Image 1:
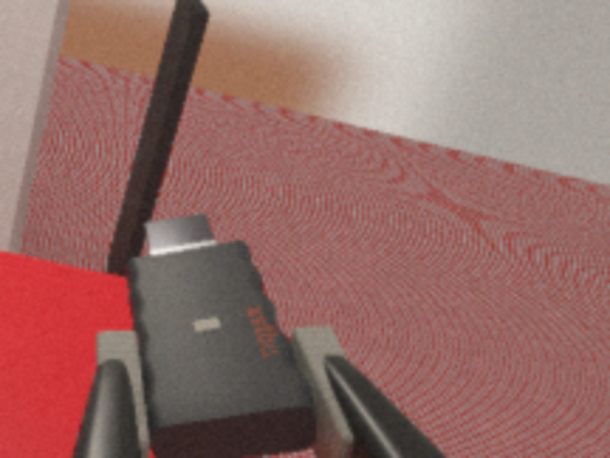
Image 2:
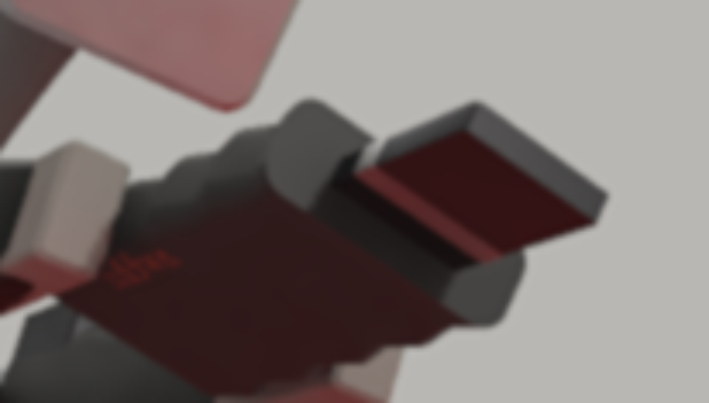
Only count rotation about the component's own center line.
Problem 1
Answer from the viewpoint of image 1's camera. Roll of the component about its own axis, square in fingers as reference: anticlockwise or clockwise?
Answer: Anticlockwise

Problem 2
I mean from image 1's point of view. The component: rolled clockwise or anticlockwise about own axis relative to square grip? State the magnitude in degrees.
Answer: Anticlockwise, 9 deg

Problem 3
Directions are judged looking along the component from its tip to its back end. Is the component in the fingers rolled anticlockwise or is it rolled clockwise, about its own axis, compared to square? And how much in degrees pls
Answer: Clockwise, 9 deg

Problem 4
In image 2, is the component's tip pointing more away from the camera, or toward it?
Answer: Toward
